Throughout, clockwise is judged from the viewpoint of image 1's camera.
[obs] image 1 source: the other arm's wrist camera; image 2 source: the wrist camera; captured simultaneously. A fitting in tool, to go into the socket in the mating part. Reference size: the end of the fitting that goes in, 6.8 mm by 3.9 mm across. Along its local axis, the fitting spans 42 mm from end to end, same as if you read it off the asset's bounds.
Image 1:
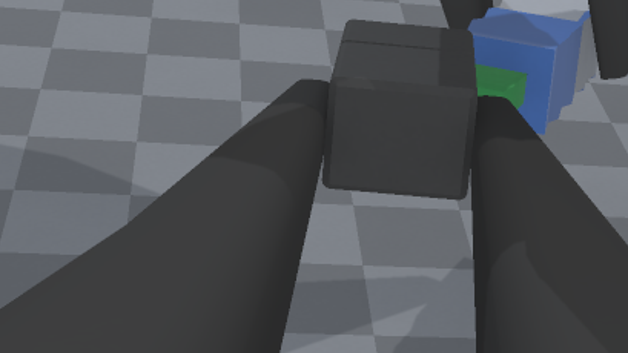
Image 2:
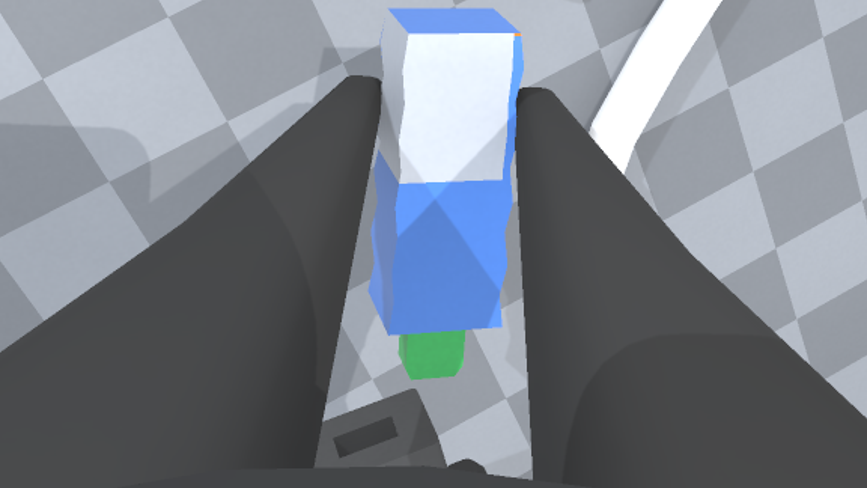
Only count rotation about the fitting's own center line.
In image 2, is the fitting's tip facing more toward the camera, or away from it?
Away
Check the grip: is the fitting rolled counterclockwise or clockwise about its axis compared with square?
Clockwise
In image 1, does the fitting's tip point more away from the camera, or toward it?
Toward
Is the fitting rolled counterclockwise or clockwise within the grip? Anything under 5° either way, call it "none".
Clockwise
